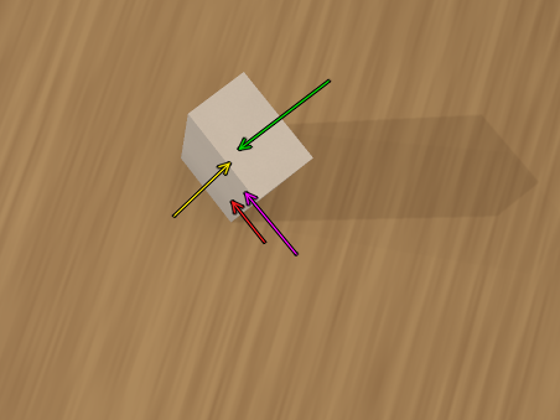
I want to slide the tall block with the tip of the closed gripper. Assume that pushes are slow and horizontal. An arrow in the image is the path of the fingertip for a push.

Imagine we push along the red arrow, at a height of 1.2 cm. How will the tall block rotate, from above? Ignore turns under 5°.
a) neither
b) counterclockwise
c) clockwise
c

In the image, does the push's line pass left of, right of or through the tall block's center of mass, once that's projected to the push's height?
Left of it

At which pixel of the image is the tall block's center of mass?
(236, 158)

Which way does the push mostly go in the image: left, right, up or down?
up

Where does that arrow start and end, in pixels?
From (264, 242) to (232, 202)
